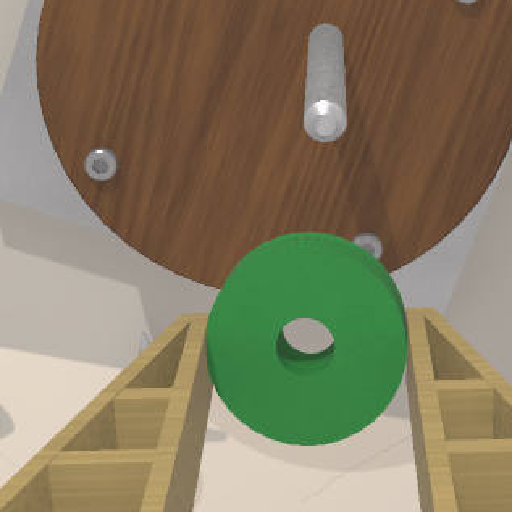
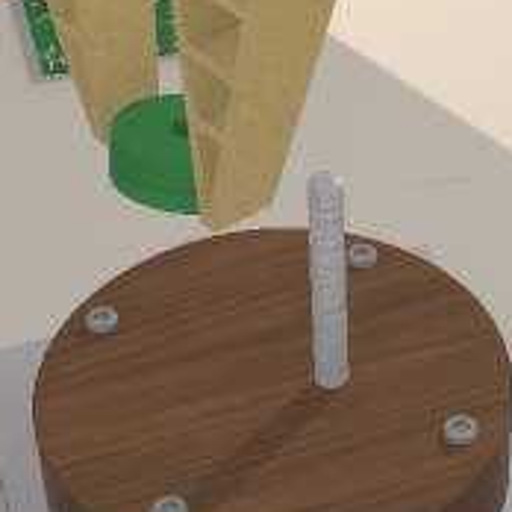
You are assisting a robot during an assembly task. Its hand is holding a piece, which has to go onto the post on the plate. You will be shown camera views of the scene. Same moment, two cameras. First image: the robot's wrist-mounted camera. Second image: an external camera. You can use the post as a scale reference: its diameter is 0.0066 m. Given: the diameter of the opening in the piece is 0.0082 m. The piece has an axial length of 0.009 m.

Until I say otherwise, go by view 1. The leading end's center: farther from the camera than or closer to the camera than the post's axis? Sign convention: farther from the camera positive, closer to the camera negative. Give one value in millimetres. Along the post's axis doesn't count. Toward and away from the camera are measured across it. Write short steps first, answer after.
View 1: leading end at (310, 326), post at (325, 124)
View 2: leading end at (191, 175), post at (325, 176)
Let g be the gap along the axis, d the offset away from view 1's camera, and s the offset to the right in view 1
s ≈ -1.4 mm
In view 1 it looks 29.2 mm out along the axis: 0.33 g + 0.95 d + 0.01 s = 29.2
In view 2 it looks 1.0 mm out along the axis: 0.8 g - 0.35 d - 0.49 s = 1.0
Solving: g = 12.0 mm, d = 26.6 mm
Final answer: 26.6
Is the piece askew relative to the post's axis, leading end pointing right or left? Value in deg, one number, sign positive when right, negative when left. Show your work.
Leading end at (310, 326)
10 mm back along its center line: (304, 350)
If it were straight, that would be at (309, 362)
The difference has a component of 4.7 px left
At about 7.31 px/mm, that's 4.7 / 7.31 = 0.6 mm
Its back end leans asin(0.6 / 10) = 3° that way, so its leading end points right
Final answer: 3
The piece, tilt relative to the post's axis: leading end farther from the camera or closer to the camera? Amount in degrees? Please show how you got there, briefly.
If it were straight, the piece would be seen about 29° from end-on
It's seen about 19° from end-on
Its back end leans 29 - 19 = 10° closer to the camera, so its leading end points farther from the camera
Final answer: Farther, 10 degrees
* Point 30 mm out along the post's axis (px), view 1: (324, 203)
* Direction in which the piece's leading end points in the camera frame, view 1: [0.04, -0.07, 1.00]
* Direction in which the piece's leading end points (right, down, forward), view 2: [-0.10, 0.91, 0.41]
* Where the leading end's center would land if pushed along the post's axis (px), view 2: (196, 230)
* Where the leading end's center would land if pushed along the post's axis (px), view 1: (311, 287)
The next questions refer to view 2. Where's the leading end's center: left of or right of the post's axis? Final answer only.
Left
